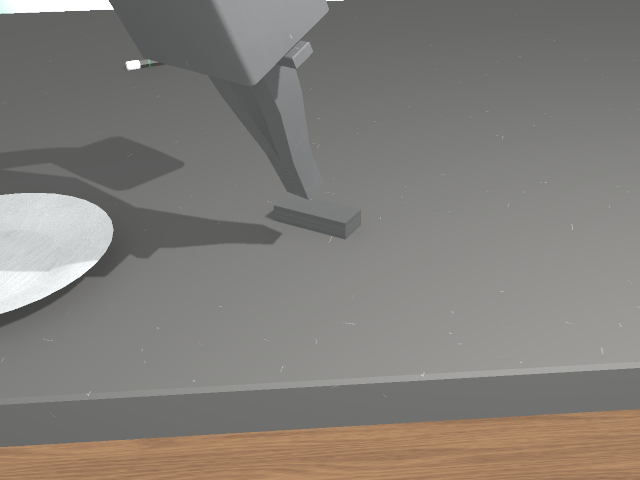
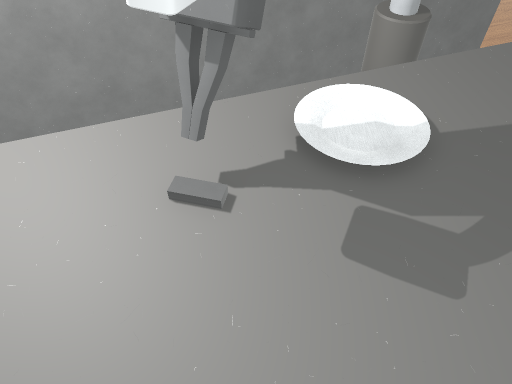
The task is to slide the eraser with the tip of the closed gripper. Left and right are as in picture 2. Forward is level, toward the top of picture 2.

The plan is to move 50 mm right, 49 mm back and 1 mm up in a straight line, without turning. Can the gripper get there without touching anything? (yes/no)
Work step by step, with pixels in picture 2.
Path of the gripper's tip: (192, 137) to (244, 173)
Height above the table: 43 mm to 44 mm
Nothing is in the way.
Answer: yes
